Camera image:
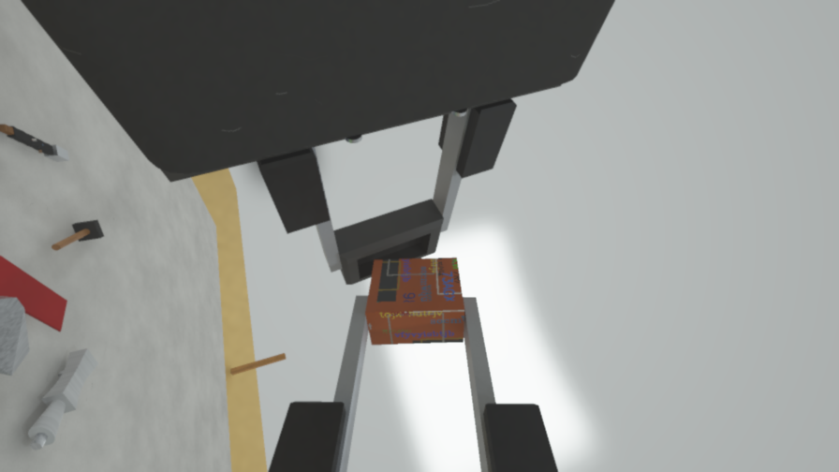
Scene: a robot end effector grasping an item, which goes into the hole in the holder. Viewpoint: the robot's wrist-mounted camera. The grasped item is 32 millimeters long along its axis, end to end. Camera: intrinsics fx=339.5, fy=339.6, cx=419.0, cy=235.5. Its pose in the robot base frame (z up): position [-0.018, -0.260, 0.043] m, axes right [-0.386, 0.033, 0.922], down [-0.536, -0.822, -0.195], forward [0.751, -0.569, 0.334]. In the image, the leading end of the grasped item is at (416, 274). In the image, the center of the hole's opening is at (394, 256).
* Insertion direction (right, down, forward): [-0.43, -0.77, 0.47]
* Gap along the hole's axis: 16 mm
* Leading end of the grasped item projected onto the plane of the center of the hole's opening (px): (402, 247)
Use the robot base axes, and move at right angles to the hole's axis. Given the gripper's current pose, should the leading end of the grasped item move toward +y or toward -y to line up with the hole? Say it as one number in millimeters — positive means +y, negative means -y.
-6
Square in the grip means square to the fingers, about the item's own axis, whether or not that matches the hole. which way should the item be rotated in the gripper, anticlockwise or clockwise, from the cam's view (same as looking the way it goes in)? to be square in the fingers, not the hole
clockwise
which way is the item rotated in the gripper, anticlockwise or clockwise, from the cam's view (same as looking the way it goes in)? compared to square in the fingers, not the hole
anticlockwise
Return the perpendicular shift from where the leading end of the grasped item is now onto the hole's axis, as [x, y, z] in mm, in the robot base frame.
[1.8, -5.7, -3.5]
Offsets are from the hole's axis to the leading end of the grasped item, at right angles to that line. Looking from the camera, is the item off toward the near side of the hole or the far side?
Near side
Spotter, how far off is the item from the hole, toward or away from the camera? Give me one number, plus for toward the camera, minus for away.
+4 mm
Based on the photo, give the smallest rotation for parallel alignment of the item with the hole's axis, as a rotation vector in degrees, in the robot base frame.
[-8, 27, 19]
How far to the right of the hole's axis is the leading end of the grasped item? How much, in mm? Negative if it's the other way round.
5
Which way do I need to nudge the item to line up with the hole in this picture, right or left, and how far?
Left, 5 mm
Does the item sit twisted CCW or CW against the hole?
It sits twisted 2° CCW.
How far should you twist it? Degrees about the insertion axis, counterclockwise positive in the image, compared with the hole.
-2
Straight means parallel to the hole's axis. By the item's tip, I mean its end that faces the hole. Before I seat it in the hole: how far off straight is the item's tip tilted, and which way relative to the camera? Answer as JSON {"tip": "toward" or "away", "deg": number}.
{"tip": "away", "deg": 29}
